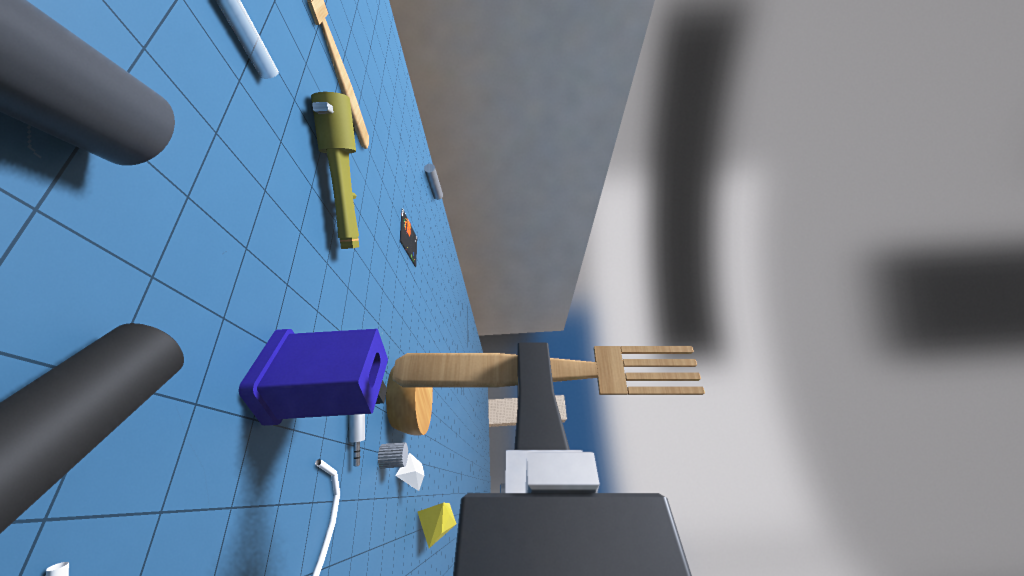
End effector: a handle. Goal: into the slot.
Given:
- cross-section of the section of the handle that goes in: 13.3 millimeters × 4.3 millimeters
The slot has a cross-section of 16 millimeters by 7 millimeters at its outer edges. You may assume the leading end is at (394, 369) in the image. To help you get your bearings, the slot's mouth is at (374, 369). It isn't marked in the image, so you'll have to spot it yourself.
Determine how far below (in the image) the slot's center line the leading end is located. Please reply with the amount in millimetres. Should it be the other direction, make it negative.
0.6
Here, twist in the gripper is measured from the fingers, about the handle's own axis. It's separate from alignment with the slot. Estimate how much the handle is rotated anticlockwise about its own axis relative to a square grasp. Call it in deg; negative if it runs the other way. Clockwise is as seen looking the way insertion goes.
21
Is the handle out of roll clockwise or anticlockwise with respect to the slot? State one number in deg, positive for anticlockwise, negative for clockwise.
20
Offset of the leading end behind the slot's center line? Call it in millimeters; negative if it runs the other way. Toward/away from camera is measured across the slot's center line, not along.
-9.5
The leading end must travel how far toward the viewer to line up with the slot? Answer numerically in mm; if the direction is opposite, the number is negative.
-9.5
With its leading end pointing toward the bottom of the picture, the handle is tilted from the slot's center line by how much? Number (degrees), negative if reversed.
-3
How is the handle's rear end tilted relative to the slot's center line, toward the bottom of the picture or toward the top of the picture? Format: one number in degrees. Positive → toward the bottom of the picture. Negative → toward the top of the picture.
3
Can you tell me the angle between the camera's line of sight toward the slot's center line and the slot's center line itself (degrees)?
71
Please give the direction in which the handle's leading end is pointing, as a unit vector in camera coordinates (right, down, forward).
[-1.00, 0.00, 0.00]
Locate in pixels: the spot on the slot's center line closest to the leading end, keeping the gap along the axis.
(401, 367)
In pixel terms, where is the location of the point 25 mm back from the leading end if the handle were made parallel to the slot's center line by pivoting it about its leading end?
(461, 365)
